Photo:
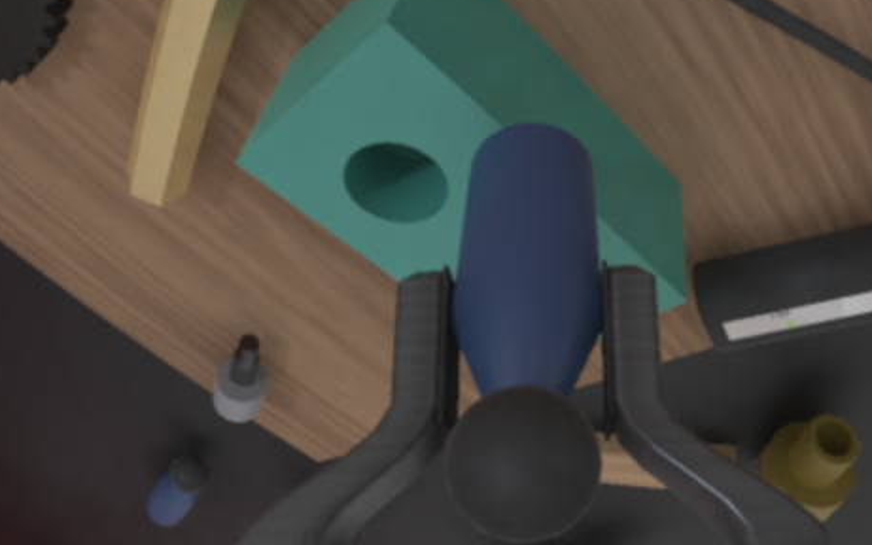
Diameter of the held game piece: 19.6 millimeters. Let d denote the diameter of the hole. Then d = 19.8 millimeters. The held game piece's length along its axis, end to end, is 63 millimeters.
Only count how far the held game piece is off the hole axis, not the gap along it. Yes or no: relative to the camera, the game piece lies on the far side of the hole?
No
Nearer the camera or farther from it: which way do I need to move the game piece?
Farther from it.
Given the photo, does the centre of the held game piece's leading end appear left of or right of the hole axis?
right
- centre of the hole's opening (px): (395,184)
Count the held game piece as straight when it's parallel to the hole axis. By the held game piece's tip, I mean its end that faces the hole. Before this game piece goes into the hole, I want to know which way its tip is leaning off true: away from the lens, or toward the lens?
Away from the lens
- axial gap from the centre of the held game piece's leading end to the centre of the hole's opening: 9.1 mm
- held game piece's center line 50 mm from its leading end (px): (523,432)
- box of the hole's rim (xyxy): [343, 142, 448, 223]
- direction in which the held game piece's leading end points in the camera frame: [-0.01, -0.74, 0.67]
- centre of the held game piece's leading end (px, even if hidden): (532,172)
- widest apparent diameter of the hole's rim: 107 px
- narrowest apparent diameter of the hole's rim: 77 px
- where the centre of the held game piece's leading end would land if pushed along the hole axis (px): (537,137)
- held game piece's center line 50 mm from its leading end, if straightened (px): (493,452)
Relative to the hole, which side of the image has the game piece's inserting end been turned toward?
Left
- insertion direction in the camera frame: [0.07, -0.80, 0.60]
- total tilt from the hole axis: 6.8°
